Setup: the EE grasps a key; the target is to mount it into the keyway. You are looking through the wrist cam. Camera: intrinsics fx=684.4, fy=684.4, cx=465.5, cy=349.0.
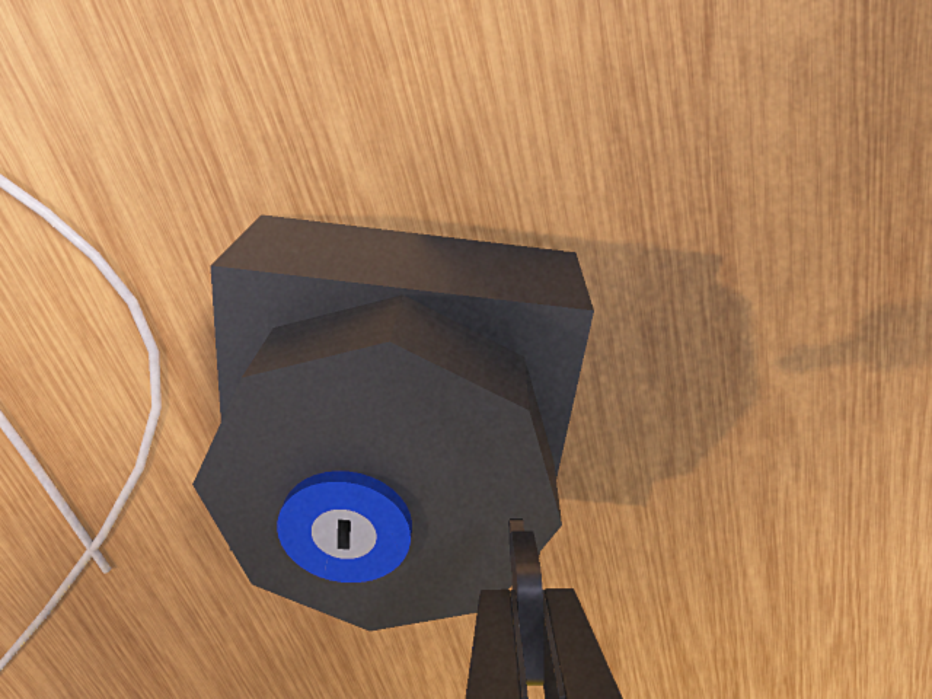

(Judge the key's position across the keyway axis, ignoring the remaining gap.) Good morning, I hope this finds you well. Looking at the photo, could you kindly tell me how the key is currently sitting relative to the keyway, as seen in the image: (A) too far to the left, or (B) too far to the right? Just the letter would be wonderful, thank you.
B
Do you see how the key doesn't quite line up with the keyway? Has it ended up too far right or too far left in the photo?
It's ended up too far right.
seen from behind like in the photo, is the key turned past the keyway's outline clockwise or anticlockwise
anticlockwise
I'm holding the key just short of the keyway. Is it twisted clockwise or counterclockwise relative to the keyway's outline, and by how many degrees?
Counterclockwise, 8.5 degrees.
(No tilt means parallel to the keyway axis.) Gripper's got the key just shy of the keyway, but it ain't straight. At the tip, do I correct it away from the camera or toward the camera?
Toward
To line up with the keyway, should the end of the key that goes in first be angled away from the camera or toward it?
toward
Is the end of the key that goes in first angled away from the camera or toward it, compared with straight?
away
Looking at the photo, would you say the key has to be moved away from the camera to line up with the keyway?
Yes
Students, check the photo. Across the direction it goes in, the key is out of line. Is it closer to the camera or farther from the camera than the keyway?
Closer
